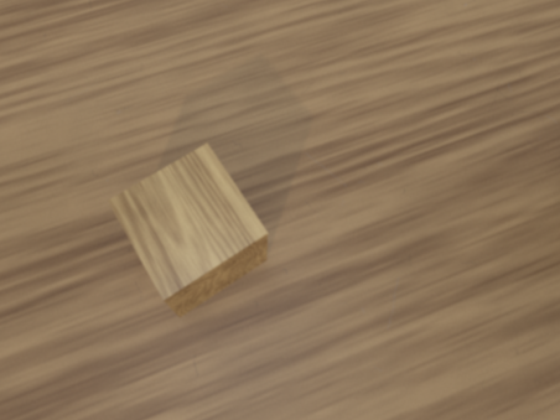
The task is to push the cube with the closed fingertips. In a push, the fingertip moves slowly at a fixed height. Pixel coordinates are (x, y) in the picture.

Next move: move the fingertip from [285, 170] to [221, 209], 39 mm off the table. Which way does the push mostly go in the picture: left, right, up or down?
left

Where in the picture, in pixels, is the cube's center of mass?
[193, 232]

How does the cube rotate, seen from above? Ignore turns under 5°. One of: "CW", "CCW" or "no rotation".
no rotation
